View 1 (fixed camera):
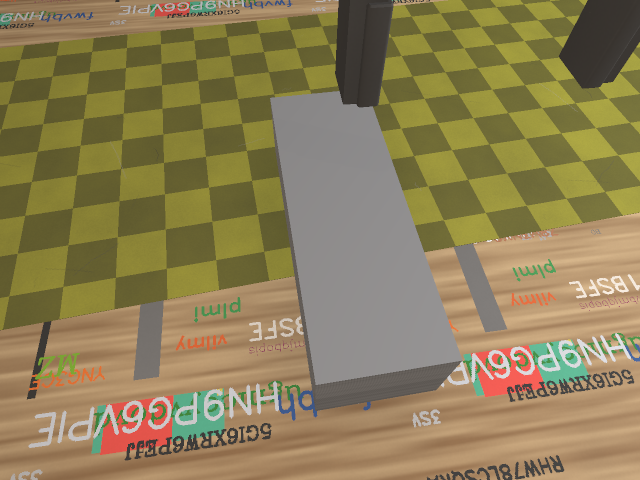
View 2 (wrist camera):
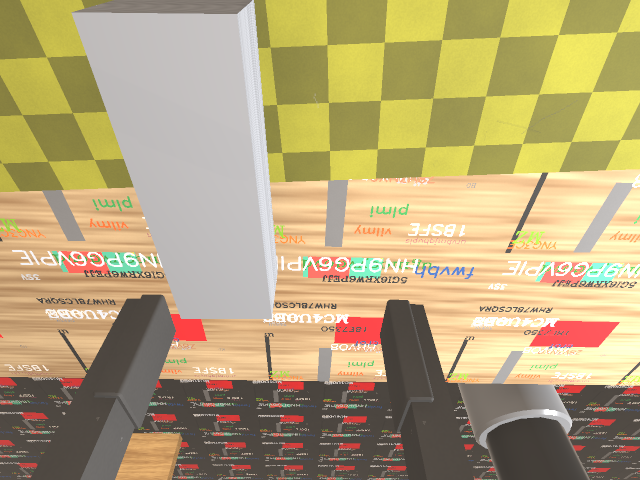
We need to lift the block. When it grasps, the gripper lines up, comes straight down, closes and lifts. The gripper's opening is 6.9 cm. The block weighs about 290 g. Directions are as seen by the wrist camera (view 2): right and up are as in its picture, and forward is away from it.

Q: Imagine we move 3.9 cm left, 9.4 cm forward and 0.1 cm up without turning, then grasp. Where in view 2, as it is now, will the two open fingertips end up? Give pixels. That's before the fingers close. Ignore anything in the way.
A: (169, 278) and (288, 281)

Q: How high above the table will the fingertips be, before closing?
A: 2.5 cm

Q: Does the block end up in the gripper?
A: Yes

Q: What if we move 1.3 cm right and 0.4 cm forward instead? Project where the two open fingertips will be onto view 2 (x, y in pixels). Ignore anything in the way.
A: (215, 311) and (419, 315)

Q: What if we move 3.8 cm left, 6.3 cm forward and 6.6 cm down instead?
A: (146, 421) and (286, 422)

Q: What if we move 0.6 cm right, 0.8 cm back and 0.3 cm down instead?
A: (180, 328) and (406, 332)

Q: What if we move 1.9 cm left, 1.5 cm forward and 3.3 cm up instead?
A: (137, 215) and (325, 220)

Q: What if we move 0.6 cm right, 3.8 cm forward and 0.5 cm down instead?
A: (222, 306) and (382, 309)

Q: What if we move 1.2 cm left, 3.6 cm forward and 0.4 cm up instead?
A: (176, 286) and (339, 290)

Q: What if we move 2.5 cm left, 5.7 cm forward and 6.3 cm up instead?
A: (167, 159) and (311, 163)

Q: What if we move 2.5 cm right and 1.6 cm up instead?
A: (248, 263) and (459, 268)
